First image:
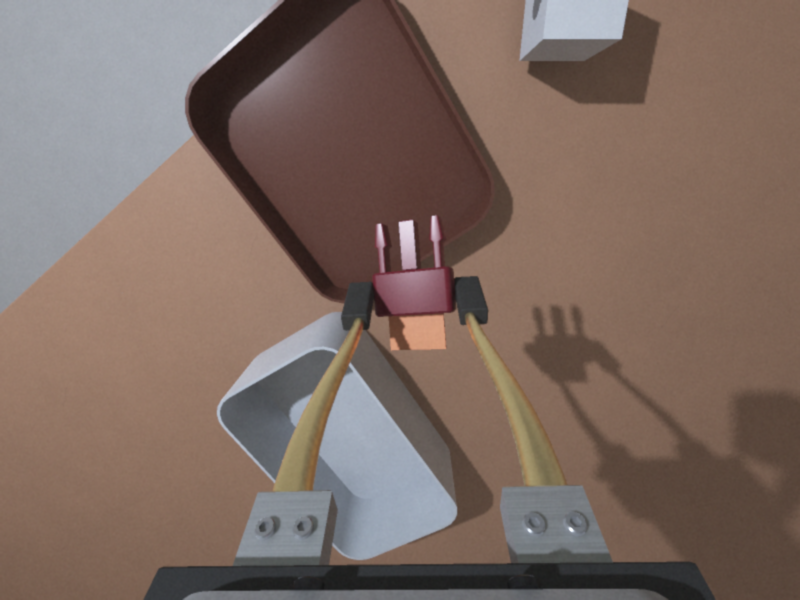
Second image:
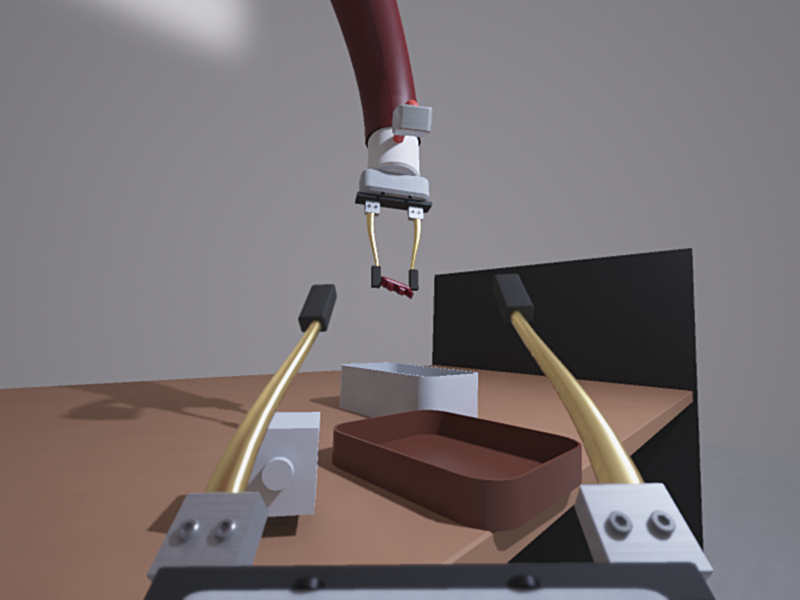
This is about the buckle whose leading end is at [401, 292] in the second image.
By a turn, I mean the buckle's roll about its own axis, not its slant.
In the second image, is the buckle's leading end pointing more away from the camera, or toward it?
Toward
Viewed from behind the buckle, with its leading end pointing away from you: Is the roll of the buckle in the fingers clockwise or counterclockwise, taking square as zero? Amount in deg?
Counterclockwise, 16°
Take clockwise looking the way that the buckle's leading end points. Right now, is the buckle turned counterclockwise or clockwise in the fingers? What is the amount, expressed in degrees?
Counterclockwise, 16°
